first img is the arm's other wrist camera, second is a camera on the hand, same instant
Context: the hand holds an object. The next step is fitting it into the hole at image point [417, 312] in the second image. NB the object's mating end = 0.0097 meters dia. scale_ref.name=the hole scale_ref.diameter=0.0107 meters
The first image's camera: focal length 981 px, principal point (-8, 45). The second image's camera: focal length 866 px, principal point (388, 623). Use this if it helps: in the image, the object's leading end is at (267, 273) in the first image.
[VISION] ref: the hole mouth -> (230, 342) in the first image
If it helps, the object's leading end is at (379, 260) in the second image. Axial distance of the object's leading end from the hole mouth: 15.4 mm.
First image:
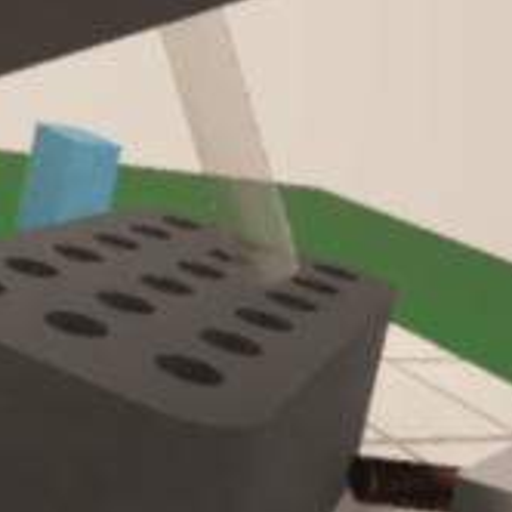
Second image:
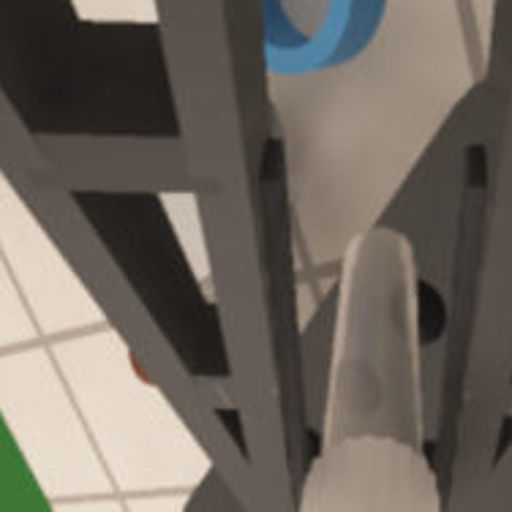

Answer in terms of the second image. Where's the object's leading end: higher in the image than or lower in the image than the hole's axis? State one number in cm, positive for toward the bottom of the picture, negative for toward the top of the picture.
-0.9

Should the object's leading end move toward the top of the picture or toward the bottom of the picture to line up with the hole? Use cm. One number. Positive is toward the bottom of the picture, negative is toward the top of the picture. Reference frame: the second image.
0.9

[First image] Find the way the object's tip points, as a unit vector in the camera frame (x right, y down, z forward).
[0.30, 0.95, 0.05]

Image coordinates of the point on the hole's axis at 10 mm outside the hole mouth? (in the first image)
(243, 283)

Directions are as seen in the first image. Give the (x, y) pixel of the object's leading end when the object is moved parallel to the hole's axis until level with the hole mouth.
(245, 371)

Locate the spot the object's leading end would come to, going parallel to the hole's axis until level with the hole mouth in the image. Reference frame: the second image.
(429, 232)

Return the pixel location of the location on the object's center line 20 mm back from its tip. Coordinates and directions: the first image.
(229, 148)

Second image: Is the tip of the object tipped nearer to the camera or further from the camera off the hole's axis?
Further

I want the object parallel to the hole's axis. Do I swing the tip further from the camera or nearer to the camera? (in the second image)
Nearer

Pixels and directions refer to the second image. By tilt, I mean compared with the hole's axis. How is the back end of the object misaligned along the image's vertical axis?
Tilted down

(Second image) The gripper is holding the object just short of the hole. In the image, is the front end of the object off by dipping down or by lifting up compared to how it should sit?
up

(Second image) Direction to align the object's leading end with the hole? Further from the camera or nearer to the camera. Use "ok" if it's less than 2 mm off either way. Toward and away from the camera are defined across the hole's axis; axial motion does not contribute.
Further

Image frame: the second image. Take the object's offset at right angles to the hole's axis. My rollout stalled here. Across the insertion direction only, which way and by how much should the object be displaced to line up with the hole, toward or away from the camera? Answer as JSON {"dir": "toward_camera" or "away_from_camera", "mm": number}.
{"dir": "away_from_camera", "mm": 9}
